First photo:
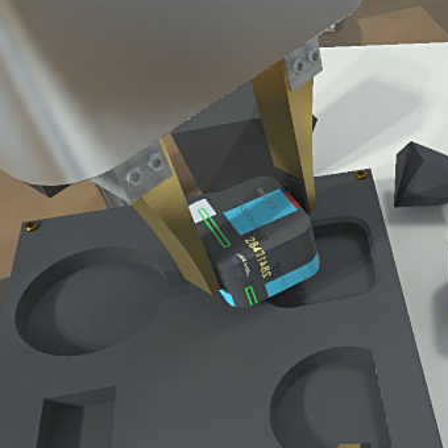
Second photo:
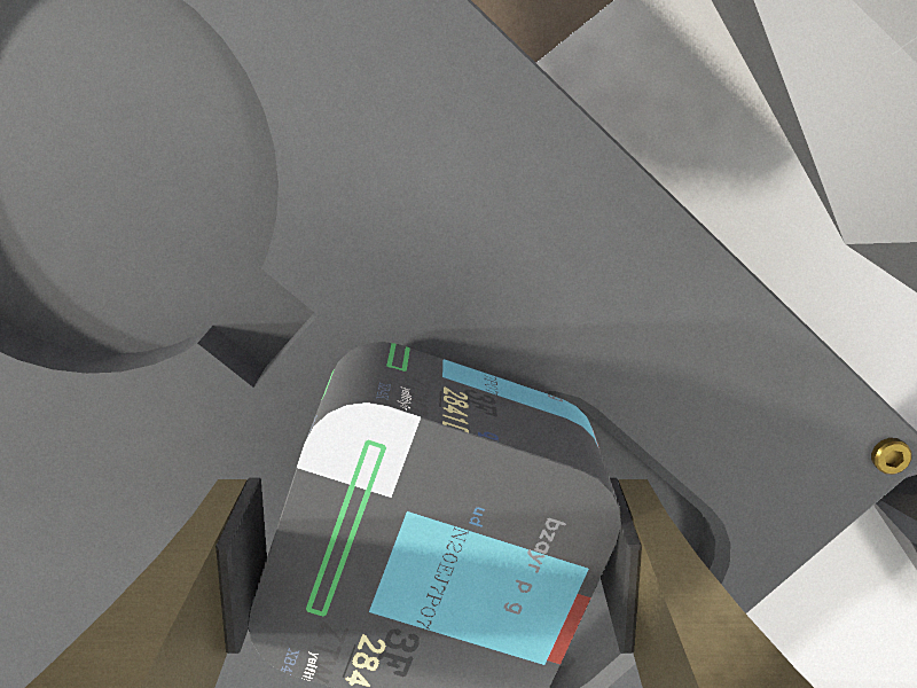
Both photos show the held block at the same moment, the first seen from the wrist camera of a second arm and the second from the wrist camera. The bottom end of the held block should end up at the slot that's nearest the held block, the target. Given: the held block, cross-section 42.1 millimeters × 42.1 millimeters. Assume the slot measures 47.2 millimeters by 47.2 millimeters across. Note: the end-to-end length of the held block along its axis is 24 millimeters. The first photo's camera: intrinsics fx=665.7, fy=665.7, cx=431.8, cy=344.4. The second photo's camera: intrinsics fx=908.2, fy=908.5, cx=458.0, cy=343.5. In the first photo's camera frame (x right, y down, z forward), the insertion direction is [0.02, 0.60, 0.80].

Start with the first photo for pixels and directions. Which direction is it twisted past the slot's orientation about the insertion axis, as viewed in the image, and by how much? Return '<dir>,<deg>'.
counterclockwise,22
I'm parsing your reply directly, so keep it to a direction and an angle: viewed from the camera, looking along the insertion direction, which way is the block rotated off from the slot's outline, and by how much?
counterclockwise 22°
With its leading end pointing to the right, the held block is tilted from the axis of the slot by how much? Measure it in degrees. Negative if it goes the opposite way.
0
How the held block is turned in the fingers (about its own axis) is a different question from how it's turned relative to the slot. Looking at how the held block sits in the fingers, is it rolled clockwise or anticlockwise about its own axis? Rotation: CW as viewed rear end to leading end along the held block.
Clockwise
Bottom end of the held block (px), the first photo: (259, 261)
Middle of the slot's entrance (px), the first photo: (317, 259)
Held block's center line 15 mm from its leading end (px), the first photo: (251, 235)
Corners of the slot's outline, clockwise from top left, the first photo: (260, 231), (362, 215), (379, 288), (267, 308)
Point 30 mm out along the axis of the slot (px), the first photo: (306, 206)
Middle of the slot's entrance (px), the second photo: (545, 562)
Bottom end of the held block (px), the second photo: (435, 490)
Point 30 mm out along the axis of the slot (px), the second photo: (565, 682)
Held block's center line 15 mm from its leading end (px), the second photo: (432, 540)
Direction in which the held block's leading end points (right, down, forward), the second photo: [0.00, -0.32, 0.95]
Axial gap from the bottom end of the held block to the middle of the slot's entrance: 5.0 mm
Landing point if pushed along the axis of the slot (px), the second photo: (436, 476)
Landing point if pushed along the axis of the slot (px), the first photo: (262, 269)
